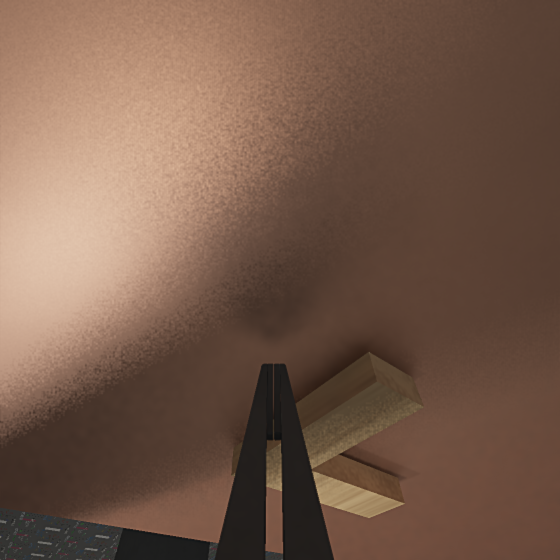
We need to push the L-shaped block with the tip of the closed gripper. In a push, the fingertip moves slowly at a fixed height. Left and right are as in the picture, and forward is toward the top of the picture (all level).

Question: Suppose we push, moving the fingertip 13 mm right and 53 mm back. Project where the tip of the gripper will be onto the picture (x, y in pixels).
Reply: (301, 435)

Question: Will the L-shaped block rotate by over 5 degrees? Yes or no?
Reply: No
